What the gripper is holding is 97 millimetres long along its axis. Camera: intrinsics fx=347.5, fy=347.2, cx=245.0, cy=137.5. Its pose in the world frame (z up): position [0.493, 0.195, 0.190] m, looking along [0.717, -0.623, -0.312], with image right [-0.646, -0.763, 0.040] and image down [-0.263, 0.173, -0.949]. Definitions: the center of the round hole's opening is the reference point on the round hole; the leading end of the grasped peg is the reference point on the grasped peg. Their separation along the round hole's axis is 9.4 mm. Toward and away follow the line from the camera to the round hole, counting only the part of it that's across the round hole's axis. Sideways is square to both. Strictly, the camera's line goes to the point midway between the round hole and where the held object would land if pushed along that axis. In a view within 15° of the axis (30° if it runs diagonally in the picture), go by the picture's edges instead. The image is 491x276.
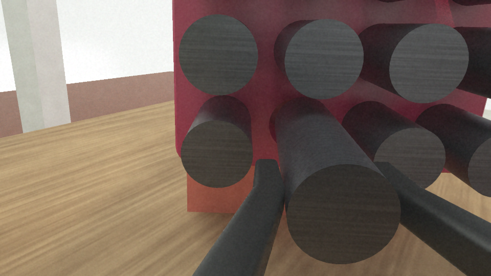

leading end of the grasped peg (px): (303, 124)
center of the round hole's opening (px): (296, 124)
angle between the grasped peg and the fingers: 5.0°
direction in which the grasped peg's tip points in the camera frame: [0.05, -0.29, 0.96]
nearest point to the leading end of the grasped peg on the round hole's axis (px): (298, 129)
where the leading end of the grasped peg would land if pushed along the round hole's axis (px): (300, 120)

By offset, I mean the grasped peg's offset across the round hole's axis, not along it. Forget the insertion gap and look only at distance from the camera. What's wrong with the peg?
Too close to the camera.

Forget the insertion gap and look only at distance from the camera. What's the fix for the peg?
Move it away from the camera.

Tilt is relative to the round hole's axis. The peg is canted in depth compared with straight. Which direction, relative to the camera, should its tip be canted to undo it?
Toward the camera

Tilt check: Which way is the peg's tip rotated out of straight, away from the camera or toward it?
The tip is rotated 2.4° away from the camera.

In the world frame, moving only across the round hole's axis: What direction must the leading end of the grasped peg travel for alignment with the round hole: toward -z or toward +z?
-z

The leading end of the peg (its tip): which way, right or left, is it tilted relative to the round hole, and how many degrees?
Right, 1.8°

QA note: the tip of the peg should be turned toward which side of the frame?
Left

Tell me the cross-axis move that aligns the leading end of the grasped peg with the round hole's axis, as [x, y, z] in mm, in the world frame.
[1.4, 1.7, -2.7]

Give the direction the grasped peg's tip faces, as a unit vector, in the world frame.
[0.73, -0.68, -0.02]

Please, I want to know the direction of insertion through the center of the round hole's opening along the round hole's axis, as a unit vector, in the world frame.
[0.76, -0.64, 0.00]
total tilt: 3.0°
